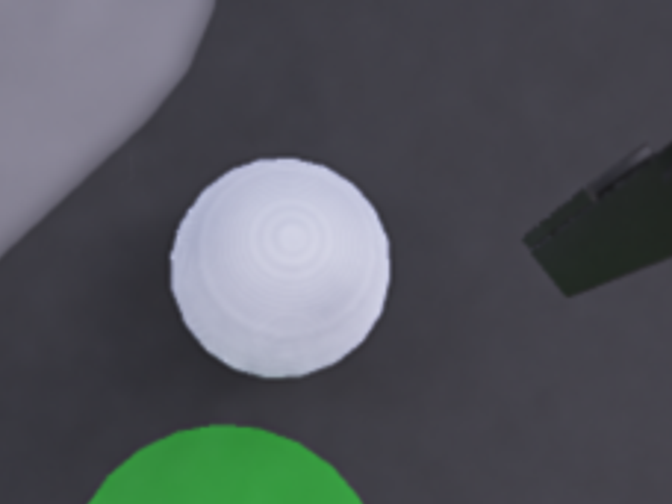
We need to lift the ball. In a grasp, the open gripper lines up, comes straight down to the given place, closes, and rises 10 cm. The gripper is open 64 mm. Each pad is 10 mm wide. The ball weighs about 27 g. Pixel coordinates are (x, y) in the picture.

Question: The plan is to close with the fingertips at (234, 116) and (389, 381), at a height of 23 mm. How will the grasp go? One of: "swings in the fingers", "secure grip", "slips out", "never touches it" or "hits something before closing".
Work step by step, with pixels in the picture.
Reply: Way in: clear.
The fingers overlap it by 21 mm from their tips.
Width at the pads: 42 mm
Once gripped, the pads press on it about 15° from head-on.
Weight: about 27 g
Center of mass: (279, 269), 8 mm horizontally from the middle of where it's gripped
The pads can hold that.
Answer: secure grip
